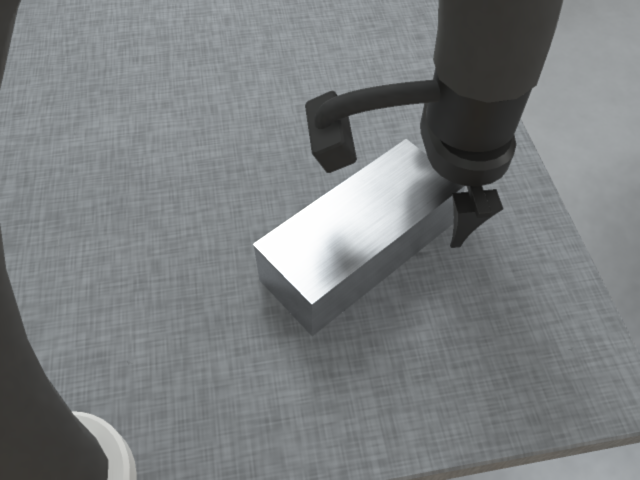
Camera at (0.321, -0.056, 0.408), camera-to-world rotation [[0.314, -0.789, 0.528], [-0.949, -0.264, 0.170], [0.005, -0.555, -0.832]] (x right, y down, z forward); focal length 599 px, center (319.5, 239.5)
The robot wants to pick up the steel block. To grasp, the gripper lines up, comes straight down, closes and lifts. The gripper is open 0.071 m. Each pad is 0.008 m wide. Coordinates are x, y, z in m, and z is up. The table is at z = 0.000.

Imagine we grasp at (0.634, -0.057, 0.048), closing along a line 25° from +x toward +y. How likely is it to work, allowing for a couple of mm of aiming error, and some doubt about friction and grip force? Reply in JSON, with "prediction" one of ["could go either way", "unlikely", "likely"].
{"prediction": "unlikely"}
